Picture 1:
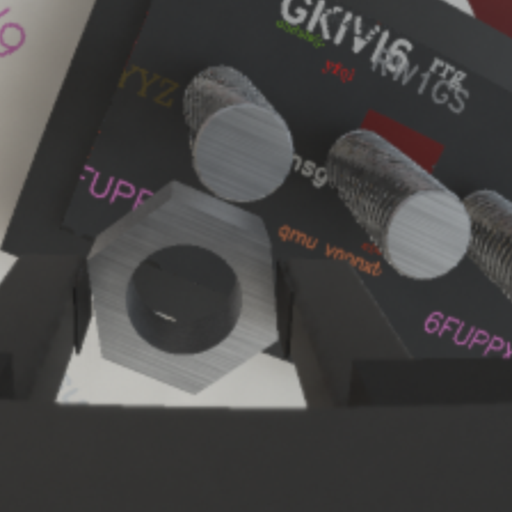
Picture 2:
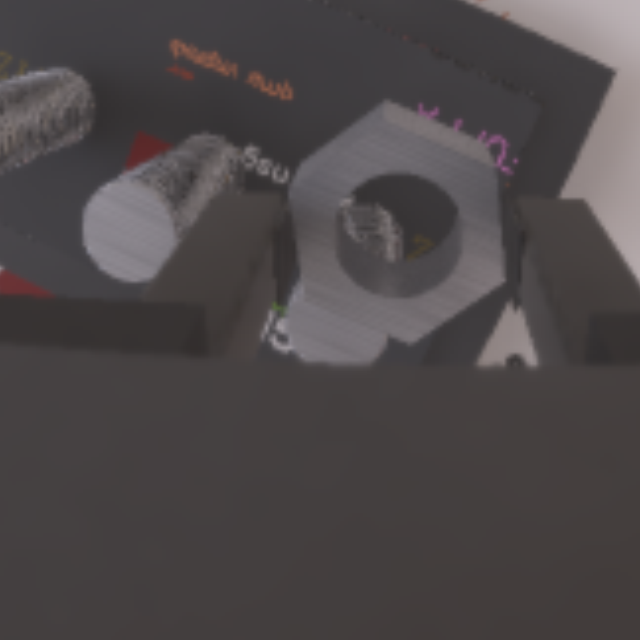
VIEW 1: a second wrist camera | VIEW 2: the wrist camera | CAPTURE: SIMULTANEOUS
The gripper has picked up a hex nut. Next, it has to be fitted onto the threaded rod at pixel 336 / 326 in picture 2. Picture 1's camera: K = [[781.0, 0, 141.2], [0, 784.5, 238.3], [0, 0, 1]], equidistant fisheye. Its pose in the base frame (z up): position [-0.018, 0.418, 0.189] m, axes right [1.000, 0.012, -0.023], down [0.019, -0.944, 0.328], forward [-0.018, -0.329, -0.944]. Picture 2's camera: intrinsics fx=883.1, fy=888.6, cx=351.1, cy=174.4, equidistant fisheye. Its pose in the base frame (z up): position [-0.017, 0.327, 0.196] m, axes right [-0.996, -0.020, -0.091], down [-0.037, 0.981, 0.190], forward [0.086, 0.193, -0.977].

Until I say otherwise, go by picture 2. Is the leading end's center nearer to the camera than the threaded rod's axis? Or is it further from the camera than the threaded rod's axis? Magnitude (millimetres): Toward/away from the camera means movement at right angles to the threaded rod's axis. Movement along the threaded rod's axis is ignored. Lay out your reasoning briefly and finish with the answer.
Picture 2: leading end at (399, 204), threaded rod at (336, 326)
Picture 1: leading end at (184, 272), threaded rod at (244, 154)
Let g be the gap along the axis, d the offset away from picture 2's camera, and s the offset to the right in picture 2
s ≈ 5.4 mm
In picture 2 it looks -23.2 mm out along the axis: 0.37 g + 0.93 d - 0.04 s = -23.2
In picture 1 it looks 16.1 mm out along the axis: 0.25 g - 0.75 d - 0.61 s = 16.1
Solving: g = 1.6 mm, d = -25.3 mm
Final answer: nearer, 25.3 mm
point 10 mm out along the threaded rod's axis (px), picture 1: (249, 166)
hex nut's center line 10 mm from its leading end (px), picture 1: (184, 288)
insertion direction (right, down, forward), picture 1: [0.02, -0.33, 0.94]
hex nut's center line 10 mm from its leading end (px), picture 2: (398, 222)
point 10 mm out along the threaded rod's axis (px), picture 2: (330, 347)
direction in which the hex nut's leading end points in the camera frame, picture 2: [0.06, -0.26, 0.96]
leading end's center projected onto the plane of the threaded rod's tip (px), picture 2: (399, 203)
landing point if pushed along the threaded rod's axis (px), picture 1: (184, 269)

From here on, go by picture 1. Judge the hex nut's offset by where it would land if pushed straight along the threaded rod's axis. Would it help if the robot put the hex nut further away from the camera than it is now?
No
